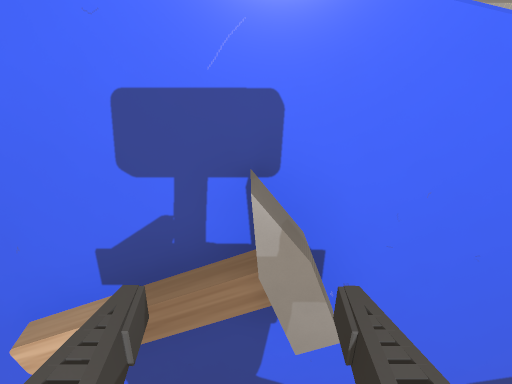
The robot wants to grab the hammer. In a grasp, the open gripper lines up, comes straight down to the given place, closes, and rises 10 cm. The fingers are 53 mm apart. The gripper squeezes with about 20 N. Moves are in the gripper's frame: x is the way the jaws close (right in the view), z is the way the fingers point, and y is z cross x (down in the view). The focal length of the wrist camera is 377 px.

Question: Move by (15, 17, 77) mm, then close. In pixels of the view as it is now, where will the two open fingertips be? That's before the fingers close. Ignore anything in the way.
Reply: (221, 214) and (329, 215)

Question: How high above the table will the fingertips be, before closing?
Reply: 40 mm

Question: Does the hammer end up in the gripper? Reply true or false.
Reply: false

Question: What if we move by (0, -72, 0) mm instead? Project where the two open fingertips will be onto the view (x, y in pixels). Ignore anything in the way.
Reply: (107, 22) and (377, 27)

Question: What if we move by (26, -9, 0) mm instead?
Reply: (238, 277) and (431, 277)

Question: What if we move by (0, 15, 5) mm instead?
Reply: (156, 325) and (326, 326)

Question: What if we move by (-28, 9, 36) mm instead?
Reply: (96, 251) and (238, 252)

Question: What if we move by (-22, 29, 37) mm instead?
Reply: (123, 290) and (255, 291)

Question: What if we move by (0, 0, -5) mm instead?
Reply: (143, 313) and (338, 314)
